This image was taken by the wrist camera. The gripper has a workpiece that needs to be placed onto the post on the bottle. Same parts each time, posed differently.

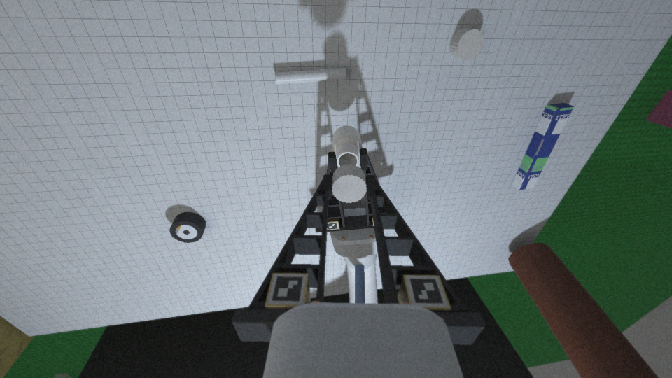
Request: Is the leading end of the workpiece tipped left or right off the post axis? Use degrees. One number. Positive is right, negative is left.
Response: 0.0
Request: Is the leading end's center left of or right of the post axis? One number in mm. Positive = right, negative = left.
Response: 0.0
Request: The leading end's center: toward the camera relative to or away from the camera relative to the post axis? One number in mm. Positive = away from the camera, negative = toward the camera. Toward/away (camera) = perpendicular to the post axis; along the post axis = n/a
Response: 0.0

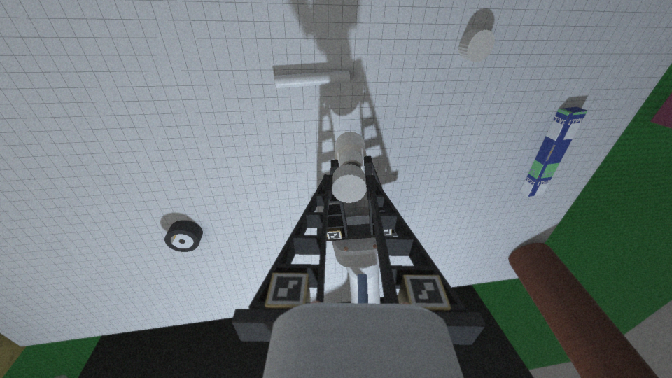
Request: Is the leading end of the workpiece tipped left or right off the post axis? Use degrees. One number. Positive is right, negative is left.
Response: +0.4
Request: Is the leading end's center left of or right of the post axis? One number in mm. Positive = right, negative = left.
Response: -2.7
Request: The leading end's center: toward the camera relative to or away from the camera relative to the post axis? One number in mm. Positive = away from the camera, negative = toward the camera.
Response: +0.7

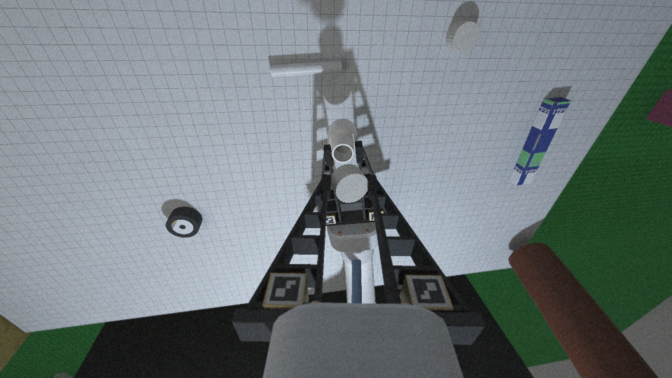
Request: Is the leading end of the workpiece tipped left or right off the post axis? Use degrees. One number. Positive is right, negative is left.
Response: -17.1
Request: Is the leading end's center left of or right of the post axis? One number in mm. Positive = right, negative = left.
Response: +2.1
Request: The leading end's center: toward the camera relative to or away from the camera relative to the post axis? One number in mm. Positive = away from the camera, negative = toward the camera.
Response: +6.3

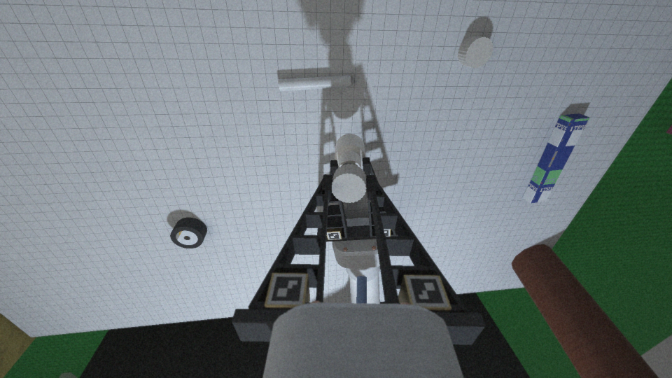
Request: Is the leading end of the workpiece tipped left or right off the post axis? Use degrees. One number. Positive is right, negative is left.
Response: +2.9
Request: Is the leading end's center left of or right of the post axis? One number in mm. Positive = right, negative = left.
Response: +0.1
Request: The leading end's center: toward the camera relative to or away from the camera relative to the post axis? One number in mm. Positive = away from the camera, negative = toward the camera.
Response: -2.0

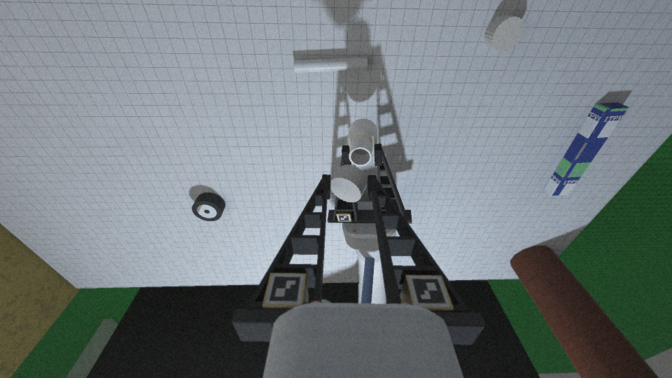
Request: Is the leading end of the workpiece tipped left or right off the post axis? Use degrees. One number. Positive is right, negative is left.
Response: +17.0
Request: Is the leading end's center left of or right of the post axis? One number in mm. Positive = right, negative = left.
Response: -4.1
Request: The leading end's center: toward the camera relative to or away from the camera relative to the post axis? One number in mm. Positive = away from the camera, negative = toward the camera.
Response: +3.8

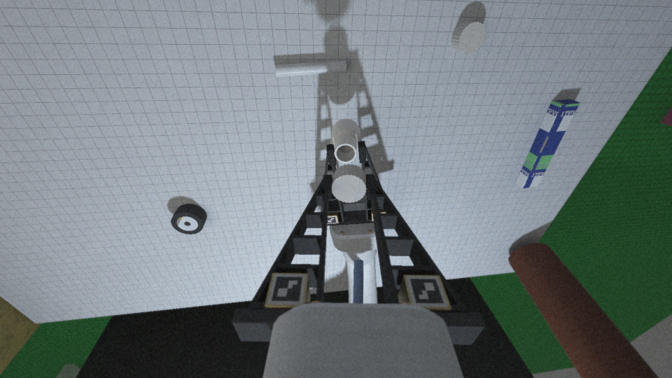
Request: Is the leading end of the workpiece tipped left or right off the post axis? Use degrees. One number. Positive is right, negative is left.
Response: +2.6
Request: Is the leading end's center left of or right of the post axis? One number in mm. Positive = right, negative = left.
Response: +3.5
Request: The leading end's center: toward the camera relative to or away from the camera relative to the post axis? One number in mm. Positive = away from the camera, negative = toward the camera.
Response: +6.1
